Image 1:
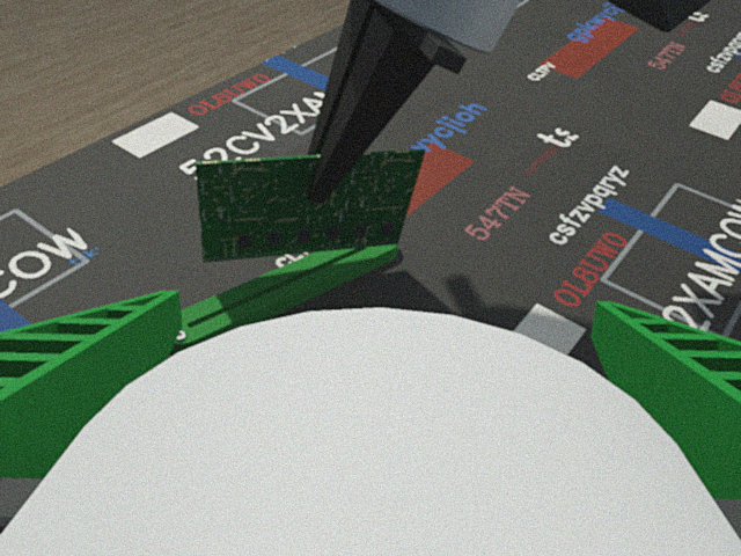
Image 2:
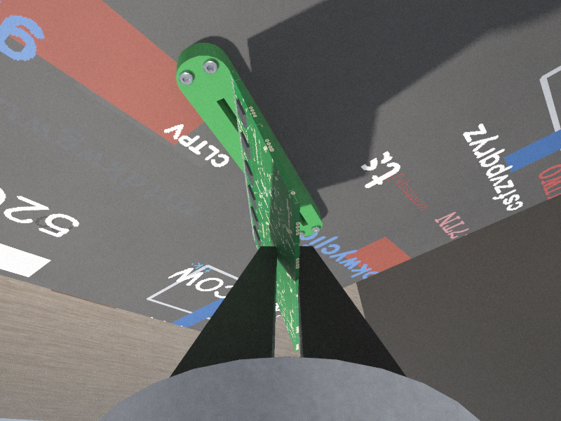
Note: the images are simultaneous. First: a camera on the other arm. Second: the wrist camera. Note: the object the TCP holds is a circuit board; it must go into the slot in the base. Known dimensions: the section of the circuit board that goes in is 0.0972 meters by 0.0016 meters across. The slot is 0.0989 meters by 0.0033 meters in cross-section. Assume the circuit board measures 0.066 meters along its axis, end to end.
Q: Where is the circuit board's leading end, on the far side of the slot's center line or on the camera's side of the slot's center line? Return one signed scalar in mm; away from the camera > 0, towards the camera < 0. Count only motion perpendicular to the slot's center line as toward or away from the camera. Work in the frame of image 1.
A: 13.4
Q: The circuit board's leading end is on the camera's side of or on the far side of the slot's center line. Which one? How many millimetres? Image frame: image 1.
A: 13.4 mm to the far side
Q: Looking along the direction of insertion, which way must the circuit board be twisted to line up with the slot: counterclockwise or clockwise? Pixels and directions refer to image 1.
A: counterclockwise
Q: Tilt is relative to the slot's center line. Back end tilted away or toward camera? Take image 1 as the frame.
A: toward
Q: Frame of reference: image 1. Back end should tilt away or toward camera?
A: away
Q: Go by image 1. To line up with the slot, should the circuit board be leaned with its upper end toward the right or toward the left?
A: Its upper end should be leaned toward the left.
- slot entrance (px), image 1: (282, 283)
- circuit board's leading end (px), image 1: (304, 252)
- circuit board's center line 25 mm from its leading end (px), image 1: (307, 219)
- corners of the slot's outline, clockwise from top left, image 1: (188, 323), (361, 245), (365, 249), (191, 327)
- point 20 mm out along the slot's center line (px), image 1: (280, 253)
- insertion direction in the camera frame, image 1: [-0.05, 0.72, 0.69]
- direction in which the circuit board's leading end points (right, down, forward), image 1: [-0.16, 0.57, 0.81]
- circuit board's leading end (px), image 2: (245, 170)
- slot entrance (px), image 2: (271, 174)
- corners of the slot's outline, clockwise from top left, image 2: (217, 103), (225, 99), (307, 223), (302, 225)
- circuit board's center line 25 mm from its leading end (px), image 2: (262, 211)
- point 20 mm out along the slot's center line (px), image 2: (275, 207)
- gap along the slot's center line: 7.9 mm
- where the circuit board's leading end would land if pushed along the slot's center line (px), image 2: (244, 158)
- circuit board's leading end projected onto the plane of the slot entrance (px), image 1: (304, 264)
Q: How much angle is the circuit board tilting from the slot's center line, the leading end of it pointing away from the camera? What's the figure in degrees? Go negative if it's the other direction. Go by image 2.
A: 3
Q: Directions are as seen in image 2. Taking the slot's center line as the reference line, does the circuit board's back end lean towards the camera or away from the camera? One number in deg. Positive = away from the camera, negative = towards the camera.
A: -3
